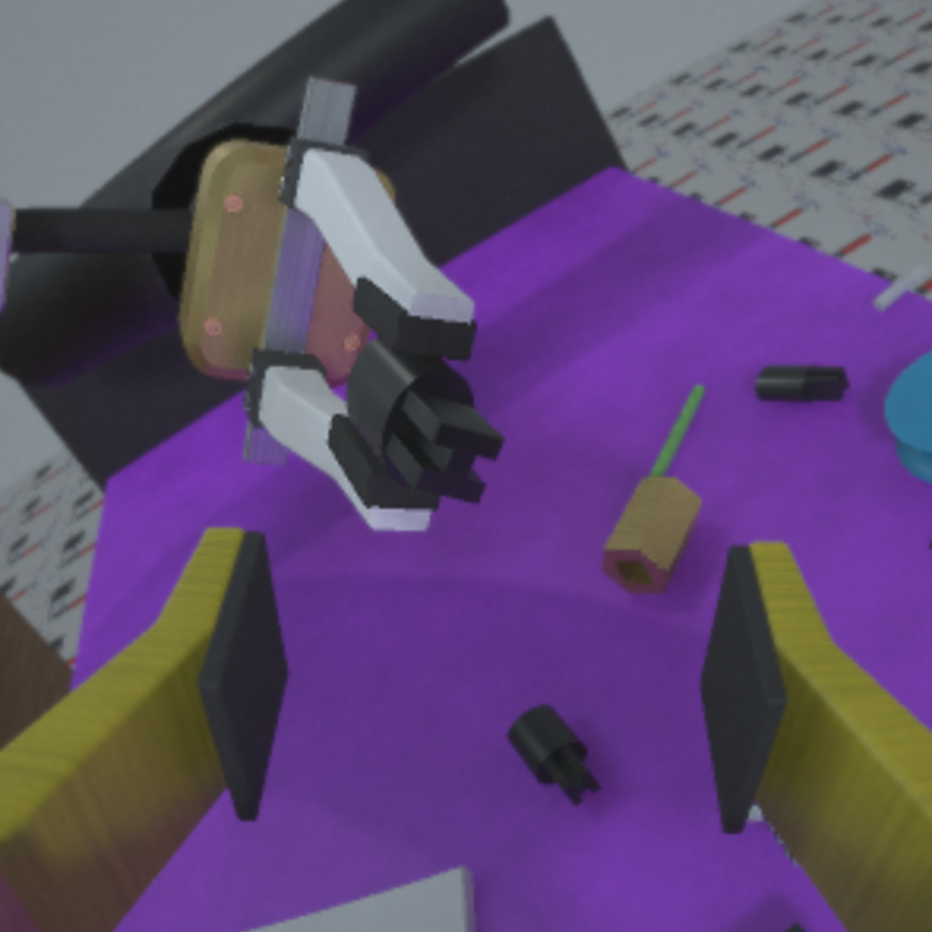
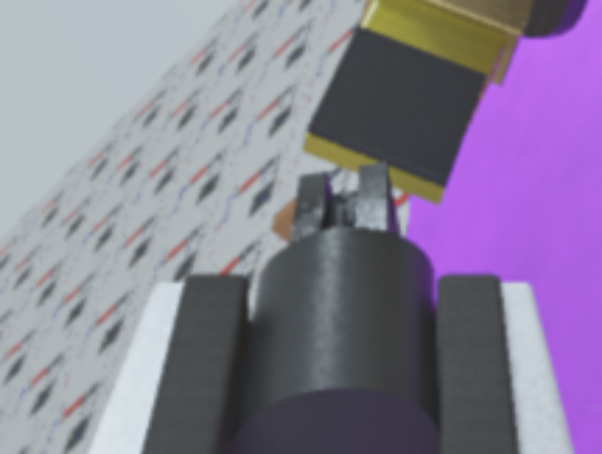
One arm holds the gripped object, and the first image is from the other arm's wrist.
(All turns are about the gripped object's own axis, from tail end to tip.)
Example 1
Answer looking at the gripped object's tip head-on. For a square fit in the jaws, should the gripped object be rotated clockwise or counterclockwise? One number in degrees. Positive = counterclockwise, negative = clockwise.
+10

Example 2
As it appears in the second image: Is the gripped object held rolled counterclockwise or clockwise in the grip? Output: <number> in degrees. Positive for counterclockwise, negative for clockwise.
+10

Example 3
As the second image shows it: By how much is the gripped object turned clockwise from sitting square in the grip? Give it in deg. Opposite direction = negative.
-10

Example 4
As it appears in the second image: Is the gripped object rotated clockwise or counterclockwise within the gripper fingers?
Counterclockwise
